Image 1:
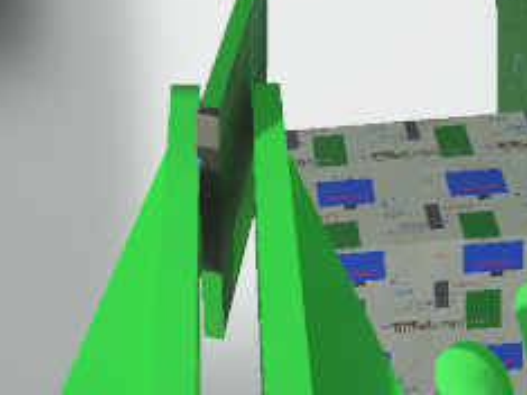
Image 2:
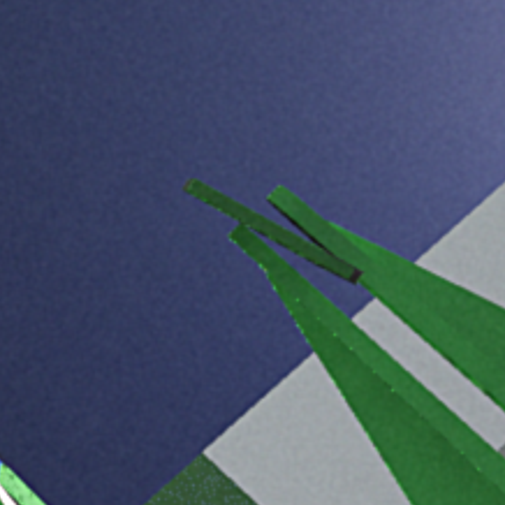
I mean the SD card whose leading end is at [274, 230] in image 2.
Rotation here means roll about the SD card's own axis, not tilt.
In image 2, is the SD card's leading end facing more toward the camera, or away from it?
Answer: toward
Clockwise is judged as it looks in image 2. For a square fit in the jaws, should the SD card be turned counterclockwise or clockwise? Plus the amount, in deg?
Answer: clockwise, 13°
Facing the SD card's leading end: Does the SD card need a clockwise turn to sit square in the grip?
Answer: yes
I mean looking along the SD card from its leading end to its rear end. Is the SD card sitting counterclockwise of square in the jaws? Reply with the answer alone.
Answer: yes
